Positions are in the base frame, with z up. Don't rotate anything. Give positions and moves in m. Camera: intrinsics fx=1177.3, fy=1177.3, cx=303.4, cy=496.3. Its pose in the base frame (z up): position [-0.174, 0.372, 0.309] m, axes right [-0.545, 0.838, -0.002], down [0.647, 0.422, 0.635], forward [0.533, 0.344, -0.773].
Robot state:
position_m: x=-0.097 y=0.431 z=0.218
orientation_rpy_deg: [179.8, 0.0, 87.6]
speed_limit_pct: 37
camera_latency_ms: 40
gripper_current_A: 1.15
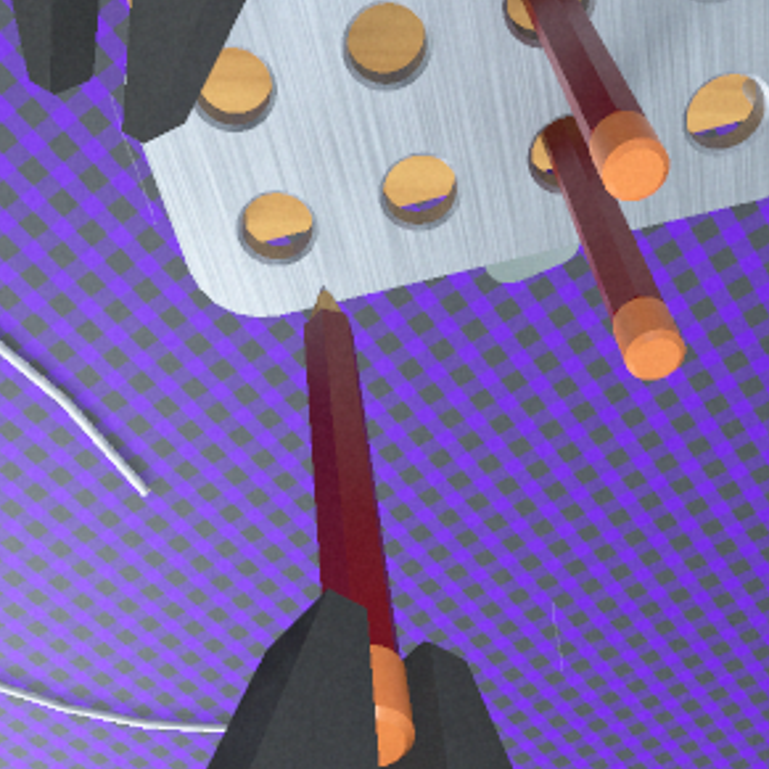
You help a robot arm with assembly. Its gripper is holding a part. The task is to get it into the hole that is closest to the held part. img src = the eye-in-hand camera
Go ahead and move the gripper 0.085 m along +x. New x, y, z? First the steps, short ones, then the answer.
Now at x=-0.097 y=0.431 z=0.218
Move by x=0.085 y=0.000 z=0.000
x: -0.097 + 0.085 = -0.012
y: 0.431 + 0.000 = 0.431
z: 0.218 + 0.000 = 0.218
=> x=-0.012 y=0.431 z=0.218
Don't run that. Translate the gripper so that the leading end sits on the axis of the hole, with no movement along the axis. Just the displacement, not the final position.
x=0.008 y=-0.006 z=0.000
